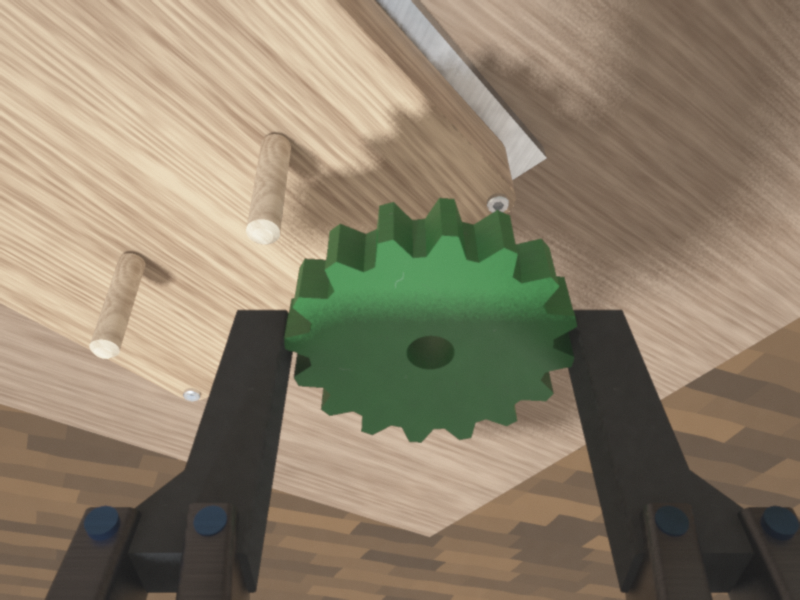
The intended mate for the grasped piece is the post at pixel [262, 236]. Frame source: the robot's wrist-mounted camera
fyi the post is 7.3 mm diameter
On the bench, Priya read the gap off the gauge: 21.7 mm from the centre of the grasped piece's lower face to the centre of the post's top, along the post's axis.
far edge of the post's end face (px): (263, 244)
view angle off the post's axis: 43°
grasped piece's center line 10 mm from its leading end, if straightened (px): (431, 352)
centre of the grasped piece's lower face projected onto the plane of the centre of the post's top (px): (423, 238)
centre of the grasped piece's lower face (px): (428, 312)
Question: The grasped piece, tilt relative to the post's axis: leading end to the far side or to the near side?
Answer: far side
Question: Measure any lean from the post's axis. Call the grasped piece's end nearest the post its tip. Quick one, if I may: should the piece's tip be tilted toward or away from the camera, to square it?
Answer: Toward
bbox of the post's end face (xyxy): [251, 228, 273, 244]
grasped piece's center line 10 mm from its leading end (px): (430, 349)
